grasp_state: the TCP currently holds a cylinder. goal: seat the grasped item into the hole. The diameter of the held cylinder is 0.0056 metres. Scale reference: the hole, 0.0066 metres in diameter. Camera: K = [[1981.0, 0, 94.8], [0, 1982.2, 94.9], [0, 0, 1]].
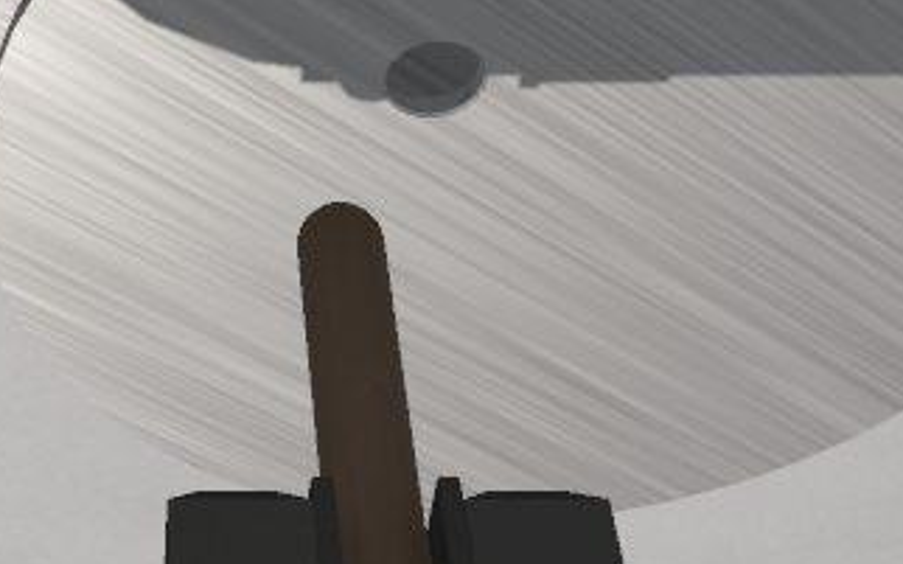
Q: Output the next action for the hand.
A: Shift the cylinder 7.7 mm right and 1.8 mm to the near side. Then slide it straight in.
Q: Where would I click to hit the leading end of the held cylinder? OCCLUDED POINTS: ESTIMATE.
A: [336, 214]
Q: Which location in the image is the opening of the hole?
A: [435, 80]
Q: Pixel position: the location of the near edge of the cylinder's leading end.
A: [334, 200]
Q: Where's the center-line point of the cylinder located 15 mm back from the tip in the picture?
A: [359, 398]
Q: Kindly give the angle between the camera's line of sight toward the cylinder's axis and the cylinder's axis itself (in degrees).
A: 47
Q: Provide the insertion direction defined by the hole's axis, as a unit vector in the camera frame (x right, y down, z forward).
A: [0.00, -0.69, 0.73]
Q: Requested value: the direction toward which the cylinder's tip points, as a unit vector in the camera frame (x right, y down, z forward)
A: [0.00, -0.69, 0.73]
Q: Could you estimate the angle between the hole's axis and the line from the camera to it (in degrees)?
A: 44
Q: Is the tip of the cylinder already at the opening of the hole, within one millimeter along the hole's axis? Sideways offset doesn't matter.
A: No
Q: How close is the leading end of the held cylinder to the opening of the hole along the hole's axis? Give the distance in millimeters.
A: 9.2 mm
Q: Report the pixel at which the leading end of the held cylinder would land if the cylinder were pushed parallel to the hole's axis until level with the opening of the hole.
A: [325, 116]
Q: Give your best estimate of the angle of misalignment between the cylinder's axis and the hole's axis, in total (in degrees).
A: 0
